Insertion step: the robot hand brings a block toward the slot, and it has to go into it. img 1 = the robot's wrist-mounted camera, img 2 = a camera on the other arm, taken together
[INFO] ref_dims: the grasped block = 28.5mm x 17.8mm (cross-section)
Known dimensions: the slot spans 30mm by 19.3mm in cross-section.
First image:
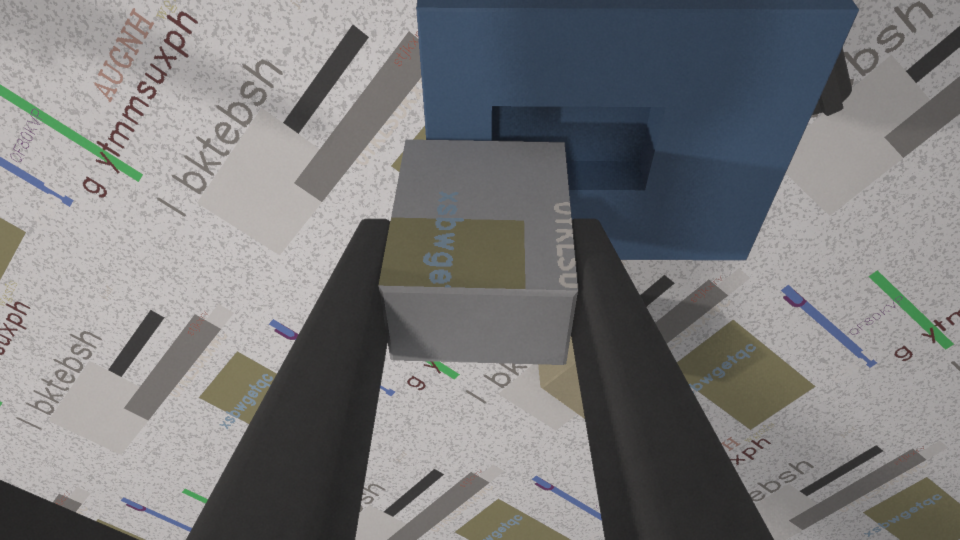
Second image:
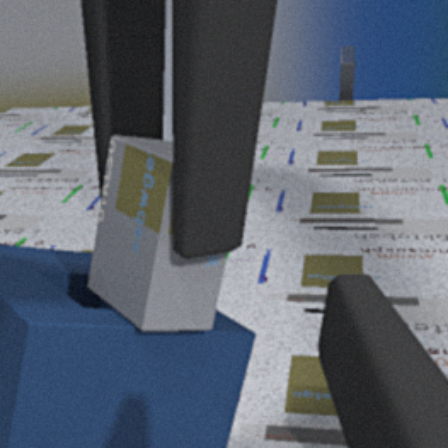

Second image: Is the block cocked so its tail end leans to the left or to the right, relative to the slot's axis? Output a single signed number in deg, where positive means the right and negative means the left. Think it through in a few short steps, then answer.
Leading end at [146, 309]
30 mm back along its center line: [170, 181]
If it were straight, that would be at [174, 181]
The difference has a component of 4.4 px to the left
At about 4.53 px/mm, that's 4.4 / 4.53 = 1.0 mm
Its tail end leans asin(1.0 / 30) = 2° that way, so its leading end points to the right
Answer: -2

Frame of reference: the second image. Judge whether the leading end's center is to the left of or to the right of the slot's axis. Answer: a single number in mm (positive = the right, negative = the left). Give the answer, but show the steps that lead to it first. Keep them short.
Leading end at [146, 309], slot at [94, 290]
Gap along the axis ≈ 0.9 mm
Pushed straight in, it lands at [146, 313]
Its miss has a component of 55.3 px to the right
Scale that way ≈ 4.2 px/mm
Offset = 55.3 / 4.2 = 13.2 mm
Answer: 13.2

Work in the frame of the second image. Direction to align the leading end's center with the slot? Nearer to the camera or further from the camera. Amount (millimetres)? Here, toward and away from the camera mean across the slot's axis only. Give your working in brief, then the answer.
The second image: leading end at [146, 309], slot at [94, 290]
The first image: leading end at [484, 177], slot at [572, 150]
Let g be the gap along the axis, d the offset away from the second image's camera, and s the offset to the right in the second image
s ≈ 13.2 mm
In the second image it looks -2.0 mm out along the axis: 0.97 g + 0.24 d - 0.01 s = -2.0
In the first image it looks -17.1 mm across the axis (right is positive): 0.75 d - 0.66 s = -17.1
Solving: g = 0.8 mm, d = -11.2 mm
Answer: further, 11.2 mm

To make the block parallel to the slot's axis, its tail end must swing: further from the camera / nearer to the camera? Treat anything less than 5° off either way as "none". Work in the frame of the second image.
none
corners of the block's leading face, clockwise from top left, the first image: [409, 140], [560, 143], [552, 212], [415, 209]
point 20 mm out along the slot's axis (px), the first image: [582, 228]
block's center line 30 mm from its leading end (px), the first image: [479, 296]
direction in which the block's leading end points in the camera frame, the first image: [0.03, -0.72, 0.69]
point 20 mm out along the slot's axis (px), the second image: [110, 210]
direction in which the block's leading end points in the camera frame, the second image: [-0.16, 0.93, 0.34]
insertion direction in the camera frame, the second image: [-0.19, 0.94, 0.29]
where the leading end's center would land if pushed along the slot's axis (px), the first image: [484, 174]
